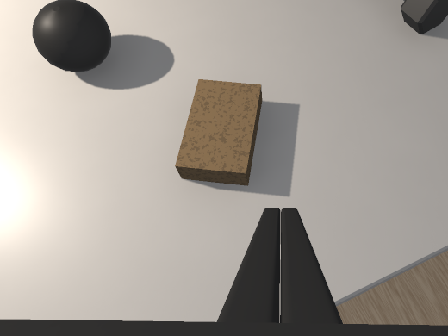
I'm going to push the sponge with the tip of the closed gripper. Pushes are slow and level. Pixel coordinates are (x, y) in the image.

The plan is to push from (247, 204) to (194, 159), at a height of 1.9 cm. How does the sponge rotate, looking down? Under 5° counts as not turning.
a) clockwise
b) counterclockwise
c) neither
a
